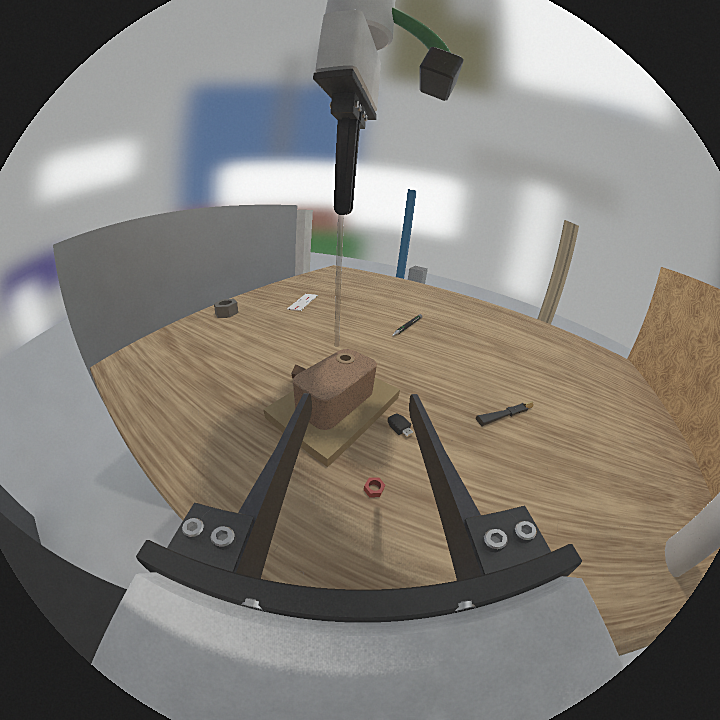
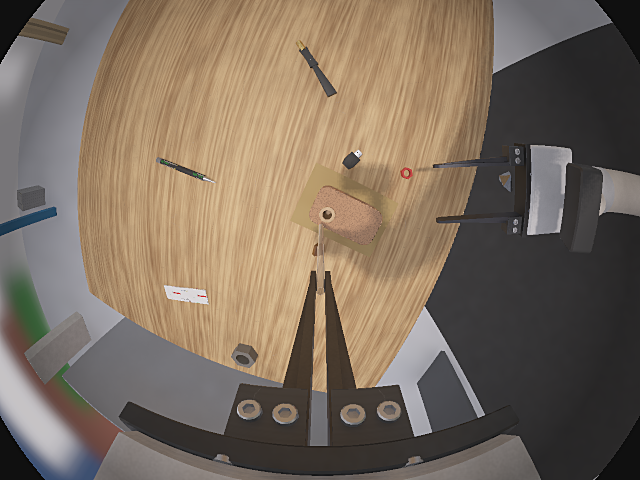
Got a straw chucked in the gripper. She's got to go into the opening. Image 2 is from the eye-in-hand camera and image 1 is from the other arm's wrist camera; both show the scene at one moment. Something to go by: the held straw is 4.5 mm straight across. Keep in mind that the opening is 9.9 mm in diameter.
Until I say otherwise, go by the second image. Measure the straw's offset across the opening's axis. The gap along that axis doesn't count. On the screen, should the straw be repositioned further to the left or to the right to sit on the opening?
It should be repositioned further to the right.
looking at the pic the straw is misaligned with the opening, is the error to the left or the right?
to the left
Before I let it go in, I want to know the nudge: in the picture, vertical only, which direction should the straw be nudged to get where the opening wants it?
Up
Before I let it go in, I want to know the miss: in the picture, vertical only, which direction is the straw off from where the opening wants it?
Down
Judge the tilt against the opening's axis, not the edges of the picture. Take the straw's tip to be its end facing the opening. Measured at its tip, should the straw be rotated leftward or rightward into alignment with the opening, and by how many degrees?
Rightward, 3°
